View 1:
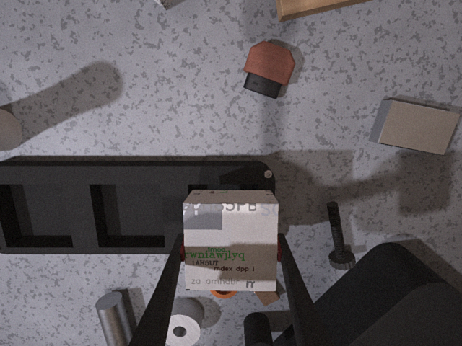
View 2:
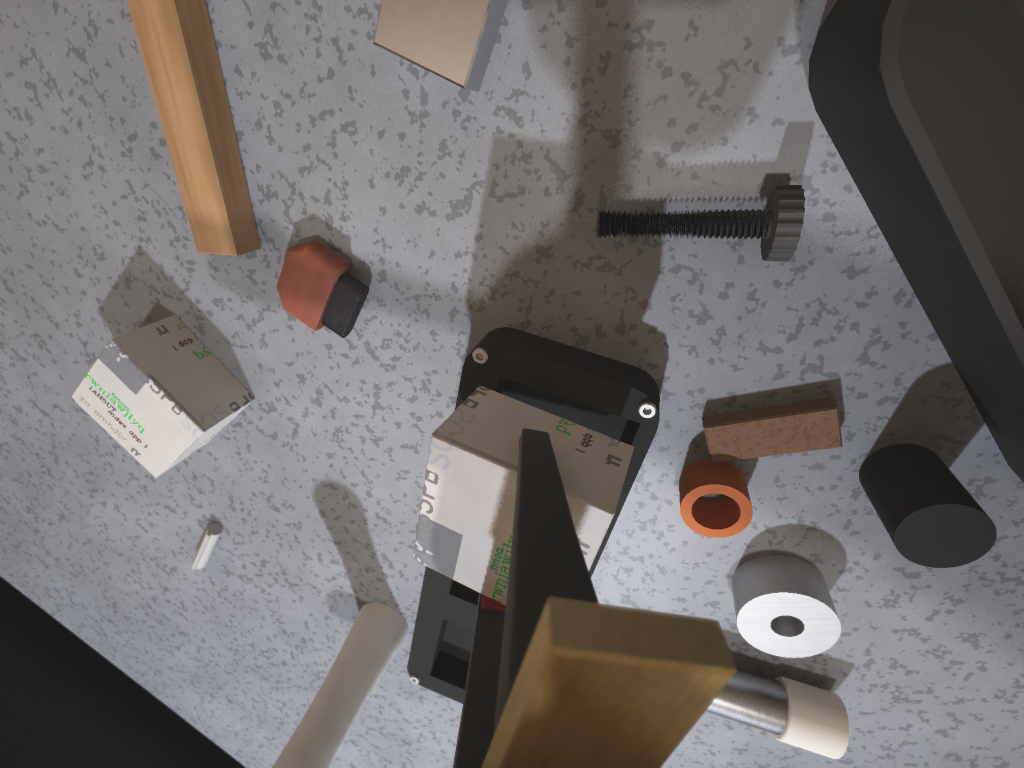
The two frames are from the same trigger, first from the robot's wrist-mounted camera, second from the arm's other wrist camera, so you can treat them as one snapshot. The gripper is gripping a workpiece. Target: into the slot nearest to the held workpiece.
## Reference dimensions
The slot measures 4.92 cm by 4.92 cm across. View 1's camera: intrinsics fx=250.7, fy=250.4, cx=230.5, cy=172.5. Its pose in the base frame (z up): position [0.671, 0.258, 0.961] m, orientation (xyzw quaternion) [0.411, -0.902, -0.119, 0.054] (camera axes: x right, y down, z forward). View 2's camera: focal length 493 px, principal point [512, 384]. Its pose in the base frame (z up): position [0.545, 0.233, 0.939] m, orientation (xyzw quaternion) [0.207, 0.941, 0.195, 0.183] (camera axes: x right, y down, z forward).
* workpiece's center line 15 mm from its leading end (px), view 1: [231, 236]
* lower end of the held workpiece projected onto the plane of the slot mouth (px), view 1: [231, 214]
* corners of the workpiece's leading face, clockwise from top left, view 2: [480, 384], [634, 446], [586, 558], [456, 499]
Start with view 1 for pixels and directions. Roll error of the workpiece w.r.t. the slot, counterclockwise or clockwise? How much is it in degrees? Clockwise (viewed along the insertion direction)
0°
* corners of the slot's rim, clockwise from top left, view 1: [187, 184], [258, 184], [257, 247], [190, 247]
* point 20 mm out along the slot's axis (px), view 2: [537, 491]
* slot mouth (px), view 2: [550, 456]
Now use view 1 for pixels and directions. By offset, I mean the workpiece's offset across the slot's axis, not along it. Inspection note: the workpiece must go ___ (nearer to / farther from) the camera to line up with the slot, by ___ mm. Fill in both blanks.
Farther from, 2.4 mm
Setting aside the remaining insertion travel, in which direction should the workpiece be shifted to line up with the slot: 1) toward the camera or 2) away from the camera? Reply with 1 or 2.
2
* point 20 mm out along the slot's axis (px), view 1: [222, 230]
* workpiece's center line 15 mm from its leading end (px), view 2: [519, 505]
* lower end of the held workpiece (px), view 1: [231, 227]
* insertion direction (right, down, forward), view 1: [0.00, -0.26, 0.97]
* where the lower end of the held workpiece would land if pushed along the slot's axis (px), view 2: [548, 441]
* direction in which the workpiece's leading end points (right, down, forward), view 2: [0.36, -0.42, 0.83]
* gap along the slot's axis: 19.7 mm
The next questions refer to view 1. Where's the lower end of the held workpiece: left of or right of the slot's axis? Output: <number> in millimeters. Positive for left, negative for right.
-5.7
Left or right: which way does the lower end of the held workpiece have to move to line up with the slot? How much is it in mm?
5.7 mm left
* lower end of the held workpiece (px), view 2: [535, 475]
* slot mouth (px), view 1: [223, 217]
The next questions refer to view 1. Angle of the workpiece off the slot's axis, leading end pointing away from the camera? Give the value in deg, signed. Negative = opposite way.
6
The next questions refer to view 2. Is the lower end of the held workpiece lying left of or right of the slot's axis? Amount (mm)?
2.3 mm left
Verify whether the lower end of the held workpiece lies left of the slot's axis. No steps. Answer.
yes
